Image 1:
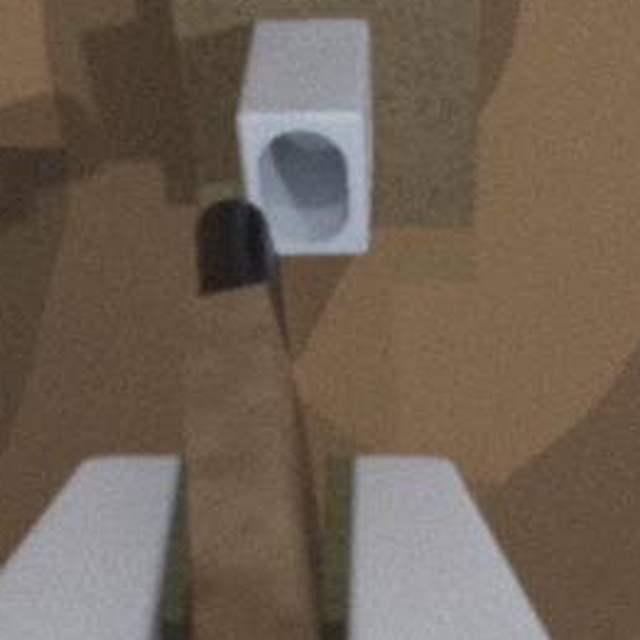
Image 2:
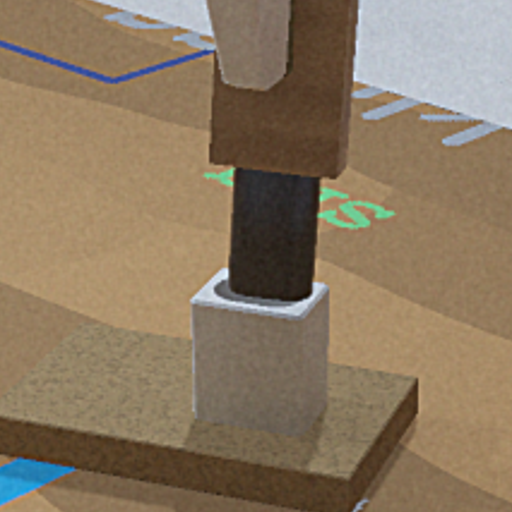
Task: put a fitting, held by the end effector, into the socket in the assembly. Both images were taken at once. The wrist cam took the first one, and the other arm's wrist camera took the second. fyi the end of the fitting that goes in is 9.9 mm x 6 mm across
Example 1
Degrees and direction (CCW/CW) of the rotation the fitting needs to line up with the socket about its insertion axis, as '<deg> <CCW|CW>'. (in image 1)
8 CW
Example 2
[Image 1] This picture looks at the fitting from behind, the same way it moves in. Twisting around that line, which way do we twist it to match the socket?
Clockwise.
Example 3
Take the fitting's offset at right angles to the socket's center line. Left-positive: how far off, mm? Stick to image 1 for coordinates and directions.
4.8 mm
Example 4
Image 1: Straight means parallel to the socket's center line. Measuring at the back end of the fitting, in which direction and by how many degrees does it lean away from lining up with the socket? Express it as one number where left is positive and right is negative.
-9°
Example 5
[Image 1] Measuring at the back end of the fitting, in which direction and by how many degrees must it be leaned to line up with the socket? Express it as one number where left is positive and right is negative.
+9°
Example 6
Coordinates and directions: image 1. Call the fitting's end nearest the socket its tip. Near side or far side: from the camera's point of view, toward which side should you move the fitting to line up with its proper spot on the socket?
Near side
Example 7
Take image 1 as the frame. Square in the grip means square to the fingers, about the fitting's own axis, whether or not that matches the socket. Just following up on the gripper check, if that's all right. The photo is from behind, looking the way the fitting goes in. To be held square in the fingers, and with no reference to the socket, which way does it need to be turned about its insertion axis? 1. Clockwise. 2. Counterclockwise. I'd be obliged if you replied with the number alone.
1
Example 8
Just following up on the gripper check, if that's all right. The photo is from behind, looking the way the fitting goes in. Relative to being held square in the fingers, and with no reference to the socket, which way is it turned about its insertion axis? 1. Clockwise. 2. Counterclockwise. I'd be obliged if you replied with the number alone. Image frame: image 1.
2
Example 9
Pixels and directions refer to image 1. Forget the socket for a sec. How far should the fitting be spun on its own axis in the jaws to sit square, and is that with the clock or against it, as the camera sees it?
9 degrees with the clock
